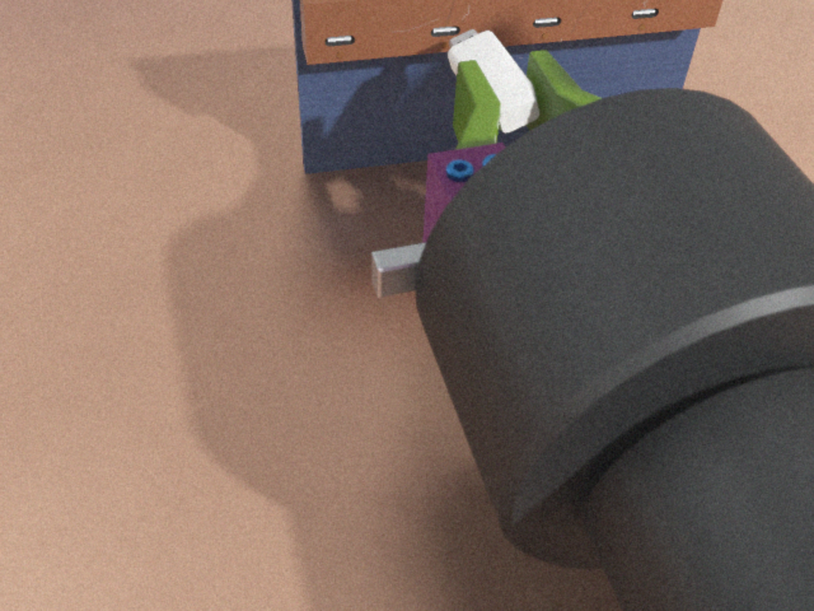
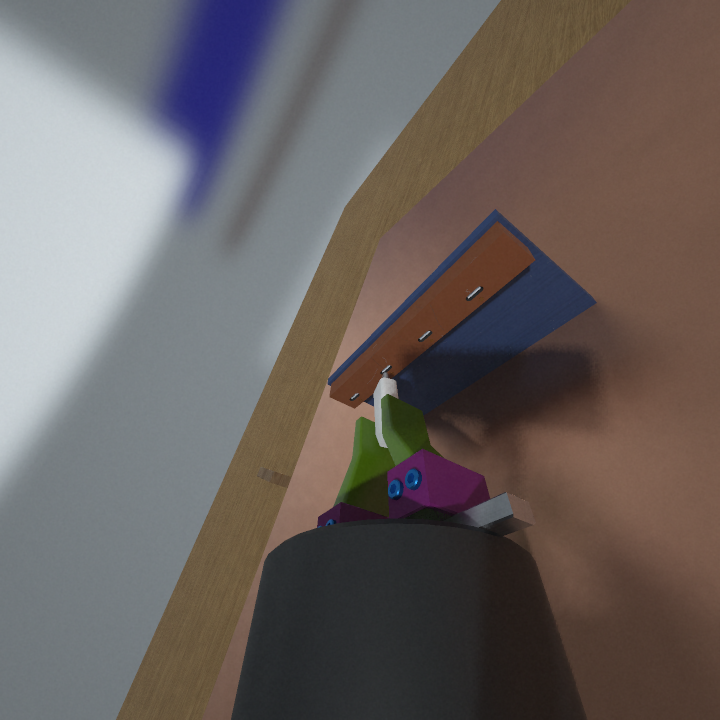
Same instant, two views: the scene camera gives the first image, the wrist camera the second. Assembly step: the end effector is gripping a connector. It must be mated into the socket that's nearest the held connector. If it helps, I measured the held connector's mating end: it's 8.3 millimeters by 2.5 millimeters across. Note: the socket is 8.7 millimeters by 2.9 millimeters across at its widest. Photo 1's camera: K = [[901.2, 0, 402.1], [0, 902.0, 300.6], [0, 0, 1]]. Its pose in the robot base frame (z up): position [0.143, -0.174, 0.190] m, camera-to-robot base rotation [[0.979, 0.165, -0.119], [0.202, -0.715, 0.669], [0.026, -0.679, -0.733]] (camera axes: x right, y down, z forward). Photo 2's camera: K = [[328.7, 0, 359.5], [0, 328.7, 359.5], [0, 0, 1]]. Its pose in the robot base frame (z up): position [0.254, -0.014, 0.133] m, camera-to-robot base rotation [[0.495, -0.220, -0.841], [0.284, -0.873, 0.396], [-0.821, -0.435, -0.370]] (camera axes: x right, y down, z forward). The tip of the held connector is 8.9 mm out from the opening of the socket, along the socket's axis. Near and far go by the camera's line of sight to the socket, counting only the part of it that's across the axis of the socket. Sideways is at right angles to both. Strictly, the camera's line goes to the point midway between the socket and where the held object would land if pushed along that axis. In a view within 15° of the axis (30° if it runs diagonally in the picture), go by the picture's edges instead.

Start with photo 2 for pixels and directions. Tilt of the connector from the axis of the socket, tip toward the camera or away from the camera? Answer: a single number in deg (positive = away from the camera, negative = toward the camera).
6
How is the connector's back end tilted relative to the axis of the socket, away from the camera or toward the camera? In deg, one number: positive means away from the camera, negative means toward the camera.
-6
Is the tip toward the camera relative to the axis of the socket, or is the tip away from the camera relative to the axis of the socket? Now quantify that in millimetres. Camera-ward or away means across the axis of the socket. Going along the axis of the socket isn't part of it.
toward, 4 mm
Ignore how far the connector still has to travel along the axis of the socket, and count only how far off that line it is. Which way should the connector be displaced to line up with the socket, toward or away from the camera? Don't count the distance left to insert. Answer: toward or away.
away
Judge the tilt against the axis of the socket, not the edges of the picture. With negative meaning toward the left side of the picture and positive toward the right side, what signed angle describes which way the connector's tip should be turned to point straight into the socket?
+4°
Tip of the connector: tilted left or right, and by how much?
Left by 4°
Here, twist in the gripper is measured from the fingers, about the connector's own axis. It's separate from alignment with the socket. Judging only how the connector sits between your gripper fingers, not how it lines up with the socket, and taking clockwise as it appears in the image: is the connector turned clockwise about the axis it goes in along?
No
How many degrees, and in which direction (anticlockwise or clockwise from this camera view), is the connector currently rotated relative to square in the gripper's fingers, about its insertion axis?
18°, anticlockwise
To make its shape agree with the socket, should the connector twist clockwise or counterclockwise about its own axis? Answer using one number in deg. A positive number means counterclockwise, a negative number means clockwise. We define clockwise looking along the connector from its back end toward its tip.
-18
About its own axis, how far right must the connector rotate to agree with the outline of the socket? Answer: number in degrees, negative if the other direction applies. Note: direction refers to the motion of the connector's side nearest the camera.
18
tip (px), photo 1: [462, 37]
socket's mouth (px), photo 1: [445, 31]
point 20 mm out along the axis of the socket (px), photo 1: [463, 70]
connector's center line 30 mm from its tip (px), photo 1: [505, 97]
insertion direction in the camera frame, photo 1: [-0.21, -0.72, 0.66]
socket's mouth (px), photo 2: [386, 370]
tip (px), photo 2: [383, 377]
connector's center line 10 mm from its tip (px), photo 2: [385, 391]
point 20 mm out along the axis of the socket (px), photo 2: [385, 399]
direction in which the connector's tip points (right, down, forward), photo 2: [-0.01, -0.64, 0.77]
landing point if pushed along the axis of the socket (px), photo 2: [384, 365]
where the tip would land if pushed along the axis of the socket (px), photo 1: [454, 20]
